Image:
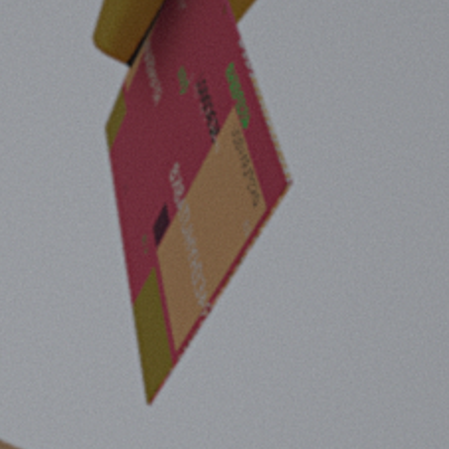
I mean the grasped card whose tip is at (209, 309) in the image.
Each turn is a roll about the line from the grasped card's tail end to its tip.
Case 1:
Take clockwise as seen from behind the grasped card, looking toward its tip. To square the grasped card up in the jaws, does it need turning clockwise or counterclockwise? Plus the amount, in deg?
counterclockwise, 13°

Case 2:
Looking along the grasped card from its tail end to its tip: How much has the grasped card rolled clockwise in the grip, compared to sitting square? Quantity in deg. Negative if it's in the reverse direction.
+13

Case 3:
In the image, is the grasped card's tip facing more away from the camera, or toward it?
toward

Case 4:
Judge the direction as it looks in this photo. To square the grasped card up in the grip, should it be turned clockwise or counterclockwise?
clockwise
